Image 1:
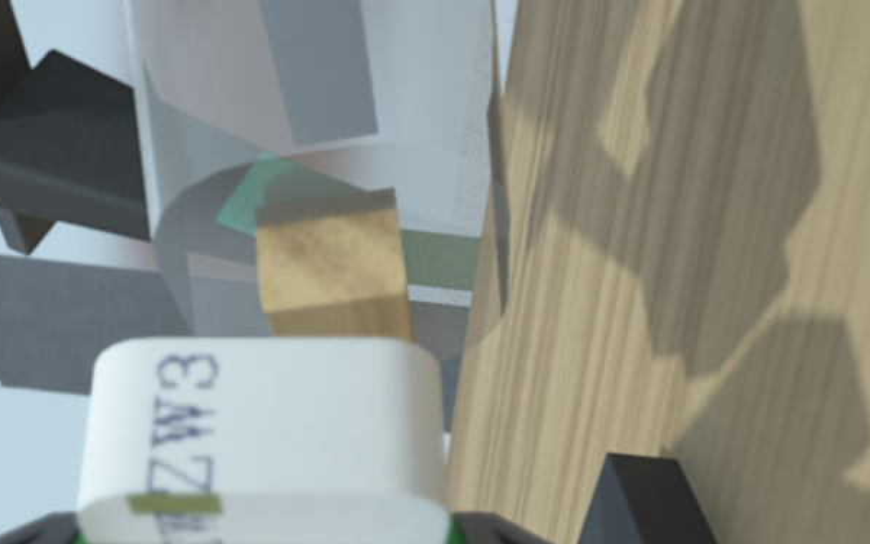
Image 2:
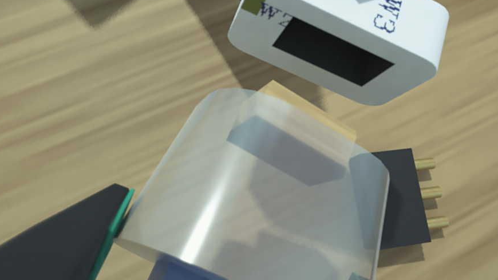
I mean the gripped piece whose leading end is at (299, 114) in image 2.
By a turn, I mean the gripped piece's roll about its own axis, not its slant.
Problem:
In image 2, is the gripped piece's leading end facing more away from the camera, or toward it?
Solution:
Away

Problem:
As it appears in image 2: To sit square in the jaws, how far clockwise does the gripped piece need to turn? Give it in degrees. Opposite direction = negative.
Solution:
-8.3

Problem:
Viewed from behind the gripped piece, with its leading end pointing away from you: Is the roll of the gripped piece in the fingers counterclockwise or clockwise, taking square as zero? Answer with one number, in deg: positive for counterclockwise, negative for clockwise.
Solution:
-8.3
